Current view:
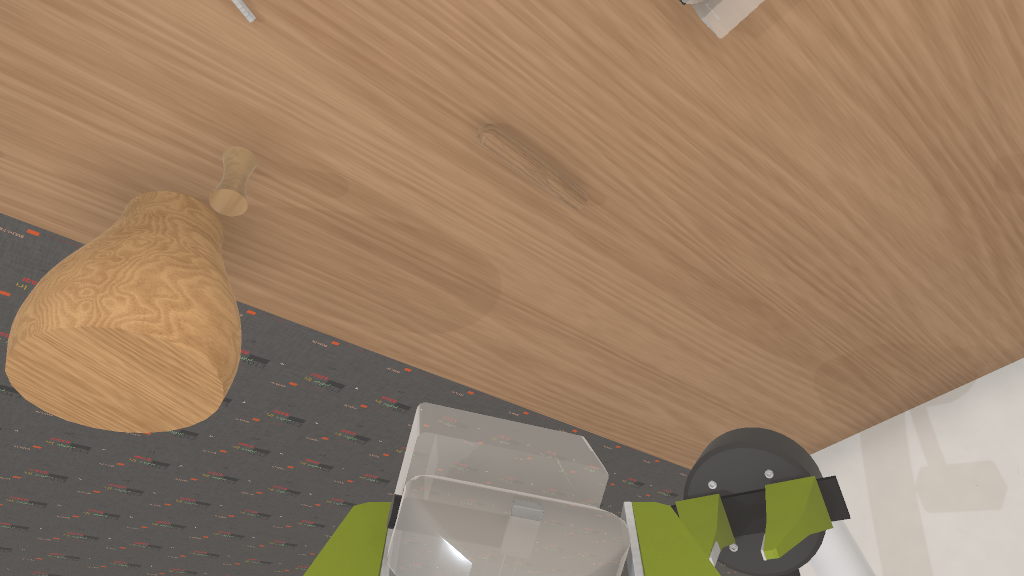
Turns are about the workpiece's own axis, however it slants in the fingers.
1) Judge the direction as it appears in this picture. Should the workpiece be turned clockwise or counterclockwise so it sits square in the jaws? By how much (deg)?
counterclockwise, 15°

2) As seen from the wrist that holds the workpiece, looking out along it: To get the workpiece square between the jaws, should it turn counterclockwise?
yes

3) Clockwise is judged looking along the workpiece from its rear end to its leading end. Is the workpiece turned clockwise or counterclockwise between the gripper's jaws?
clockwise

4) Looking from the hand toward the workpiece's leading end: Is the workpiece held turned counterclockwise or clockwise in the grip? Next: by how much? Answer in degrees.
clockwise, 15°
